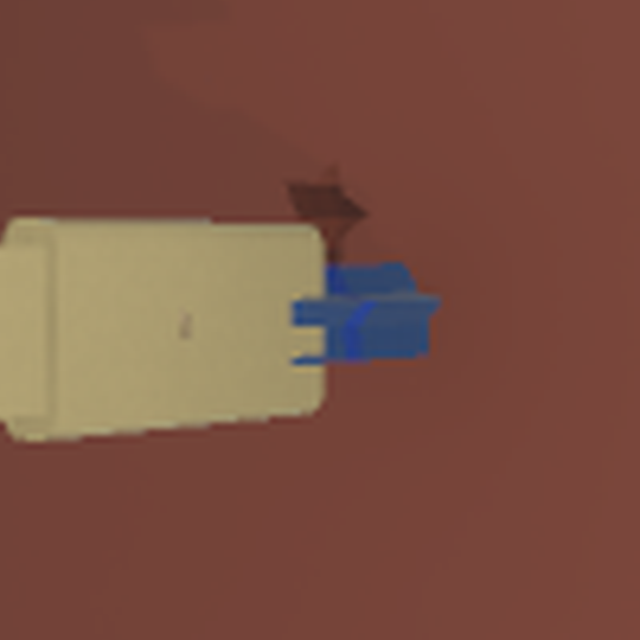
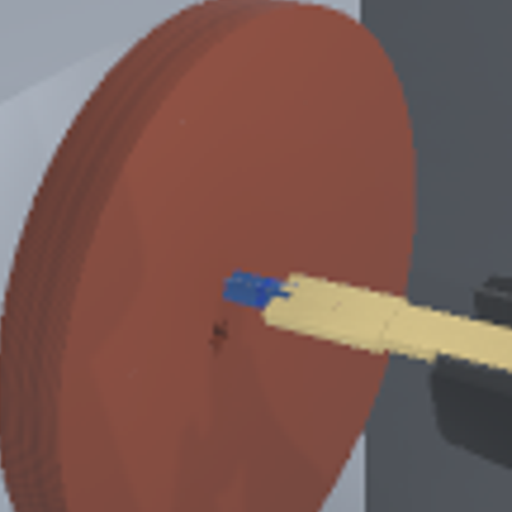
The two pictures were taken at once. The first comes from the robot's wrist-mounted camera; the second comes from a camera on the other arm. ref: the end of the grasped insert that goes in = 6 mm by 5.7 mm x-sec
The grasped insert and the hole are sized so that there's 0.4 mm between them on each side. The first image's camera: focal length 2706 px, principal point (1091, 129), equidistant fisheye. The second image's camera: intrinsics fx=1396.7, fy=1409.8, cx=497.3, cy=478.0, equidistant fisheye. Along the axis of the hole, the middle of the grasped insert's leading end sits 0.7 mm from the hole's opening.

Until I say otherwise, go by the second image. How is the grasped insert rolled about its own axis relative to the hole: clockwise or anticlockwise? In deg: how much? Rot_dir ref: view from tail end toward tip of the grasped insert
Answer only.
anticlockwise, 16 degrees
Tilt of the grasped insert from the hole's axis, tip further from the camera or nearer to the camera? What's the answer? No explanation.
further
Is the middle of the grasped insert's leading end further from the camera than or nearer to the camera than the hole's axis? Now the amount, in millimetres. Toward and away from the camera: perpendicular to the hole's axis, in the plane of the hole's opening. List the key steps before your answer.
The second image: tip at (230, 286), hole at (219, 336)
The first image: tip at (406, 314), hole at (323, 216)
Let g be the gap along the axis, d the offset away from the second image's camera, and s the offset downward in the second image
s ≈ -9.4 mm
In the second image it looks -0.7 mm out along the axis: 0.86 g + 0.52 d + 0.01 s = -0.7
In the first image it looks 6.0 mm across the axis (down is positive): 0.61 d - 0.79 s = 6.0
Solving: g = 0.7 mm, d = -2.3 mm
Answer: nearer, 2.3 mm
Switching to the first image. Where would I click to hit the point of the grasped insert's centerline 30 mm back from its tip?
(88, 327)
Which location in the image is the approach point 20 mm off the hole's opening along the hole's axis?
(104, 212)
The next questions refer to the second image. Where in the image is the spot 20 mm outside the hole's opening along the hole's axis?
(309, 364)
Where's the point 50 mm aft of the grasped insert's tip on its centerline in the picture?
(470, 345)
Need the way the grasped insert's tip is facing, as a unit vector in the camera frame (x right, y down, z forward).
[-0.90, -0.26, 0.36]
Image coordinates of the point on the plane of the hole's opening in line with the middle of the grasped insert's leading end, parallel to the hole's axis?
(227, 285)
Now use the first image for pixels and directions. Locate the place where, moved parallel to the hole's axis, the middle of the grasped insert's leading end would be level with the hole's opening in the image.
(412, 313)
